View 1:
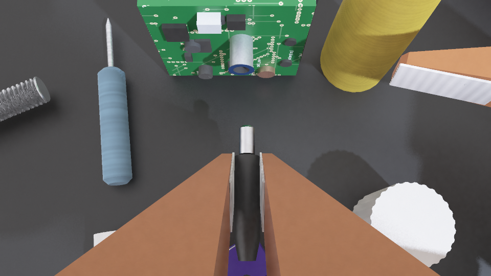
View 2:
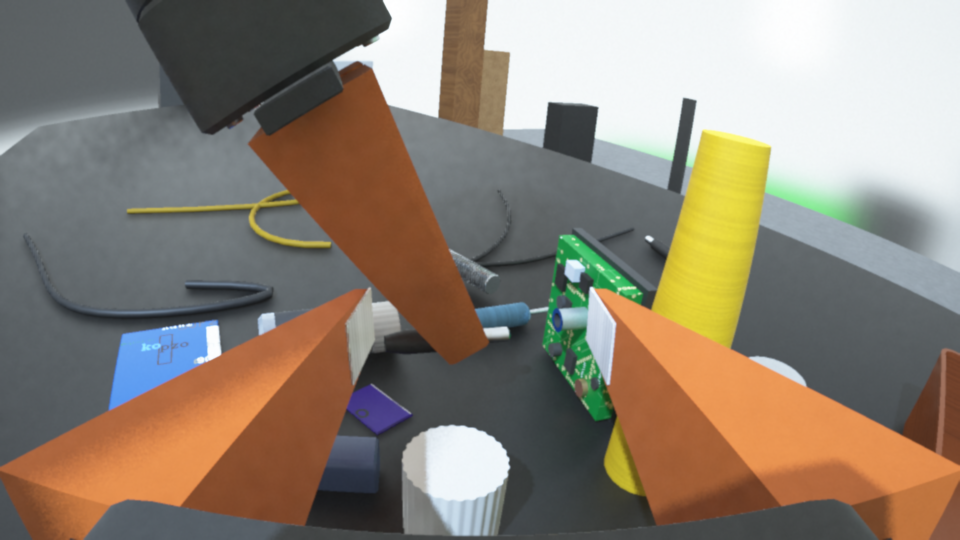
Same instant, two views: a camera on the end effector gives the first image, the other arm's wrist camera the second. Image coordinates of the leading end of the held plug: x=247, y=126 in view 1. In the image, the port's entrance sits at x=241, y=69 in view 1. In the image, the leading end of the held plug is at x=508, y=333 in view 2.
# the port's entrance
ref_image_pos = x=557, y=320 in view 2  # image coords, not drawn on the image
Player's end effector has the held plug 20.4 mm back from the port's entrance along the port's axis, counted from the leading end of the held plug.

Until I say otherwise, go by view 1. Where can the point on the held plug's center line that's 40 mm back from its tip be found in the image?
x=247, y=242

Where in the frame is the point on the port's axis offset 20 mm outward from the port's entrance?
x=241, y=123

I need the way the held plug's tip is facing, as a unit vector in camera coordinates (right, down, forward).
[0.00, -0.97, 0.24]

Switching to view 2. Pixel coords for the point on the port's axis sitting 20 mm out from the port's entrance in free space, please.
x=508, y=324

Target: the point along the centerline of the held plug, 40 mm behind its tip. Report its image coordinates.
x=401, y=342

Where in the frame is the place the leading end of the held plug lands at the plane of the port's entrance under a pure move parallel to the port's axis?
x=558, y=329

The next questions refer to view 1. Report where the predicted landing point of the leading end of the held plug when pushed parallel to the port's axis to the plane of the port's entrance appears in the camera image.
x=246, y=73

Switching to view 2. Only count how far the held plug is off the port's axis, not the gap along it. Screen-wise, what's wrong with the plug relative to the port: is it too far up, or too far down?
It's too far down on the screen.

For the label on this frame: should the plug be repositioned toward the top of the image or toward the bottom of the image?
Top

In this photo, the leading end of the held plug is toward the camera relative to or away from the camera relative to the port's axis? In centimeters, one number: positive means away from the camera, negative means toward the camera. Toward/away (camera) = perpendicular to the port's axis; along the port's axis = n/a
0.0

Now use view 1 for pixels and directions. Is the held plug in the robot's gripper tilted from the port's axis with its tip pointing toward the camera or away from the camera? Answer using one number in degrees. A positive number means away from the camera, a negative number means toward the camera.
0
